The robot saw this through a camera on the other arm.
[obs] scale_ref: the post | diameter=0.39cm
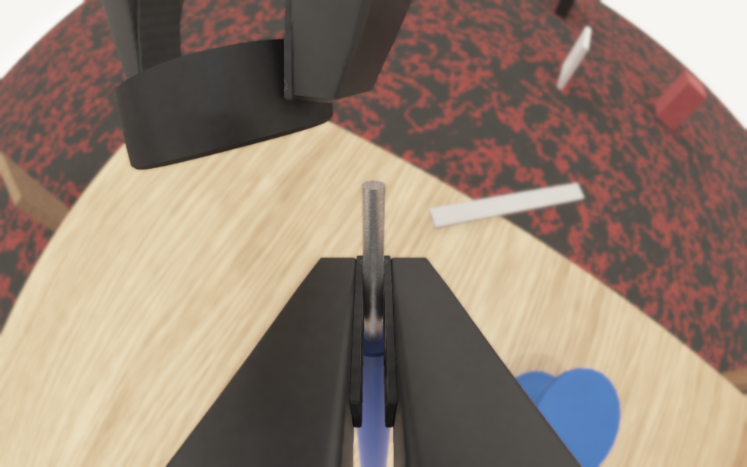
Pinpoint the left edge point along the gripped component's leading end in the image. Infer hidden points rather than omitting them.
[141, 162]

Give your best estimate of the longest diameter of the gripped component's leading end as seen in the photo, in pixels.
208

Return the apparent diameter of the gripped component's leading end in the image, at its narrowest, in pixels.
20

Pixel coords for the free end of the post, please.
[373, 185]

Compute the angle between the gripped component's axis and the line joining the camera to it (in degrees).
85

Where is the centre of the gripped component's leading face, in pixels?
[231, 137]

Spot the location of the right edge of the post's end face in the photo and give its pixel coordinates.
[385, 183]

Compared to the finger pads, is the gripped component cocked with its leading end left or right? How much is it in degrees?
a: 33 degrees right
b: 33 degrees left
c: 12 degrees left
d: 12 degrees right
d

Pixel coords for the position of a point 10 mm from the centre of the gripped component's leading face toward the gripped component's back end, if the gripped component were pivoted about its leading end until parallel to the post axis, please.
[225, 88]

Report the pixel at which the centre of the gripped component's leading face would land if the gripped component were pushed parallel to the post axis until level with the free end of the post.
[235, 164]

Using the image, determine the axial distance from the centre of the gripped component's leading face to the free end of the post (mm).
5.8

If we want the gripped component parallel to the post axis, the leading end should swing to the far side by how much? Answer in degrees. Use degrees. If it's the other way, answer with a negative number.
6

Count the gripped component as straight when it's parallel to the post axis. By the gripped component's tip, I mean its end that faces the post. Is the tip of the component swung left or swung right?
It's swung right.

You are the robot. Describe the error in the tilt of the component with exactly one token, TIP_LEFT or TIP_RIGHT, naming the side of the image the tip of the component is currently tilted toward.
TIP_RIGHT

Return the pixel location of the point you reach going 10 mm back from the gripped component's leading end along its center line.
[222, 89]

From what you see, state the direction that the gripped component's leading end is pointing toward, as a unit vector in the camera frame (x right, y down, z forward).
[0.11, 0.89, 0.44]

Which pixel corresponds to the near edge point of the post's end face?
[376, 189]

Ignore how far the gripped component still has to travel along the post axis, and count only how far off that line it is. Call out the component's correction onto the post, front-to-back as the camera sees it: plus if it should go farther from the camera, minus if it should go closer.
-19.3 mm

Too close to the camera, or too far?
Too far.

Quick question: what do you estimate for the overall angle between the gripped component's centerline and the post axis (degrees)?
8
